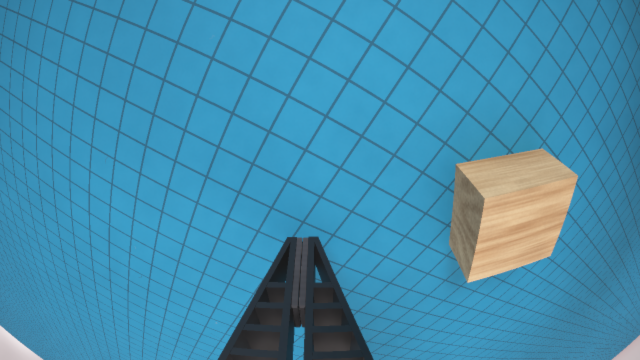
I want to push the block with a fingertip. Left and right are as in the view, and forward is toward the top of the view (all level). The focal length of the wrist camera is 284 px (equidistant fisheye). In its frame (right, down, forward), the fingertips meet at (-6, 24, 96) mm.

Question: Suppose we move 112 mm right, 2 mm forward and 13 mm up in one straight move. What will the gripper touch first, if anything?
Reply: The block
